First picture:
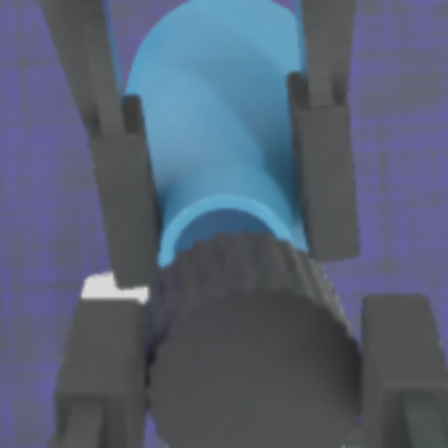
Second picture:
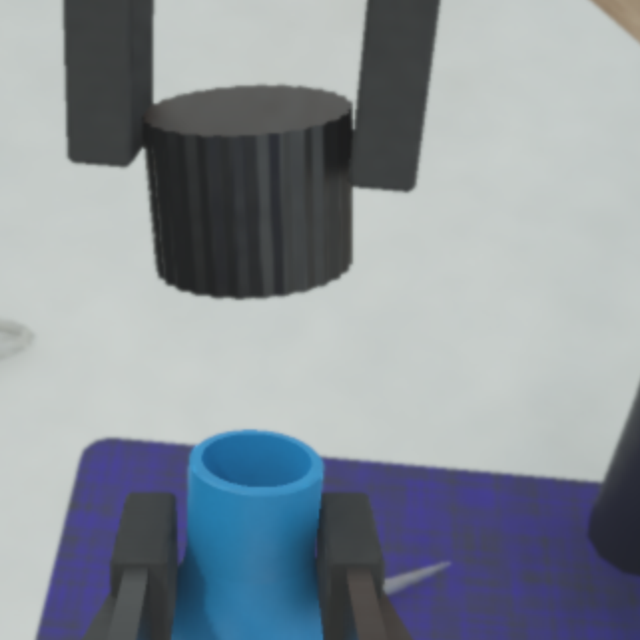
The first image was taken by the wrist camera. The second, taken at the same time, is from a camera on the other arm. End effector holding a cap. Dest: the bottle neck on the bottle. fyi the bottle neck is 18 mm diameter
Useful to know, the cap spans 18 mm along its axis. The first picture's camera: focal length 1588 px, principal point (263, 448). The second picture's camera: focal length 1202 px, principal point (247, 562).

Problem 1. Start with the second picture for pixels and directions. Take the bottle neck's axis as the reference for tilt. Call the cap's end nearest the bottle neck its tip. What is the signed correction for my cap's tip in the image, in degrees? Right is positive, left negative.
-6°
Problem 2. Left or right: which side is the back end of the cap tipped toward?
Left
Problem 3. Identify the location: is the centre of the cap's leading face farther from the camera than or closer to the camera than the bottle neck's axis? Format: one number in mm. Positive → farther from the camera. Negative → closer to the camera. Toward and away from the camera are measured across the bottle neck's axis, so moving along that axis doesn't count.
-2.5
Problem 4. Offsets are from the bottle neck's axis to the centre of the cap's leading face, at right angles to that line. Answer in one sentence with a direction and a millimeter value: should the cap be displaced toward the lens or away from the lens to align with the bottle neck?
It should be displaced 2.5 mm away from the lens.
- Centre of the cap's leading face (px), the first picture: (240, 326)
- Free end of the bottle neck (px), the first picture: (227, 261)
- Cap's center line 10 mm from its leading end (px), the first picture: (249, 361)
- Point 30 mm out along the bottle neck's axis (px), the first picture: (225, 354)
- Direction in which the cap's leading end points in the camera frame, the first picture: [-0.12, -0.45, 0.89]
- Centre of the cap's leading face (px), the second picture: (254, 263)
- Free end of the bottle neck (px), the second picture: (256, 459)
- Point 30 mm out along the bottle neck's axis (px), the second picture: (271, 239)
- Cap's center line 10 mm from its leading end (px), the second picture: (250, 178)
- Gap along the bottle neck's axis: 27.9 mm
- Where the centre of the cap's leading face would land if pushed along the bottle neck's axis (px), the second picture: (241, 467)
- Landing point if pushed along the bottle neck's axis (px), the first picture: (240, 242)
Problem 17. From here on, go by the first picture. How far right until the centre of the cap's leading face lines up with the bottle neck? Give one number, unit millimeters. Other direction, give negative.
-1.6
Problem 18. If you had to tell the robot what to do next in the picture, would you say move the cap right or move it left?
I'd say move it left.
